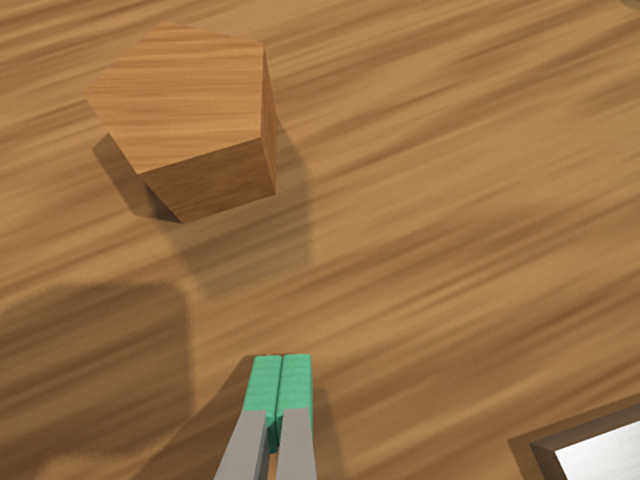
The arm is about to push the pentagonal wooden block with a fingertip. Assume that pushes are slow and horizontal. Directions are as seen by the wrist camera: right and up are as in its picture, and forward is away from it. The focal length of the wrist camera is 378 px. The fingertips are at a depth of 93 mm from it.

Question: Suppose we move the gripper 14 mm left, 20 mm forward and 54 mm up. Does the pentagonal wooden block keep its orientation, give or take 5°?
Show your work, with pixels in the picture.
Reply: The push goes from (284, 371) to (242, 168).
In the picture, it goes mostly up.
The center of mass is at (200, 127). Projected to the push's height, it's at (208, 143).
The push's line passes right of the center of mass.
Pushing up, right of the center of mass, turns it counterclockwise.
Answer: No
